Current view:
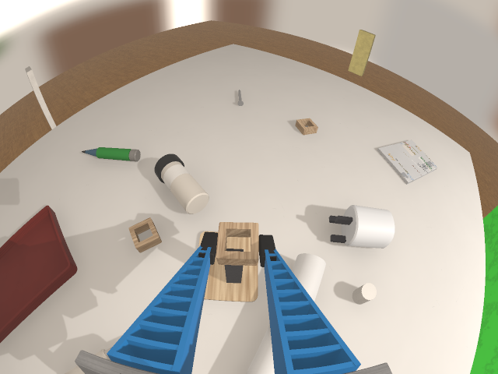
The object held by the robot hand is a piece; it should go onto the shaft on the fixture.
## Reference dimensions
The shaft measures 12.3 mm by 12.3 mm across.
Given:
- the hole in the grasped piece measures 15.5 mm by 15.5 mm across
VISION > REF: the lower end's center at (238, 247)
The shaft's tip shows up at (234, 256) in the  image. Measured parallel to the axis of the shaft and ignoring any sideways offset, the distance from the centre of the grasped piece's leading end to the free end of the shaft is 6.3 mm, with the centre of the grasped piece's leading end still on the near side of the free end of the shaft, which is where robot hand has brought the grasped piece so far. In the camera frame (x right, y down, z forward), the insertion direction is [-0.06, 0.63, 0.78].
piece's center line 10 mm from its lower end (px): (238, 240)
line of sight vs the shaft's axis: 21.4 deg
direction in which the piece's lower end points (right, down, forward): [-0.01, 0.66, 0.76]
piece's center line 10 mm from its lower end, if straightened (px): (238, 241)
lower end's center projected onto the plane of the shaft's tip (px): (238, 251)

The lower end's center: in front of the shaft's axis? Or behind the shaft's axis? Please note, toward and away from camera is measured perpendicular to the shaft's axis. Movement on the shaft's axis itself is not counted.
behind

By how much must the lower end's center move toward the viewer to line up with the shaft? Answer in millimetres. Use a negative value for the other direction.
3.7
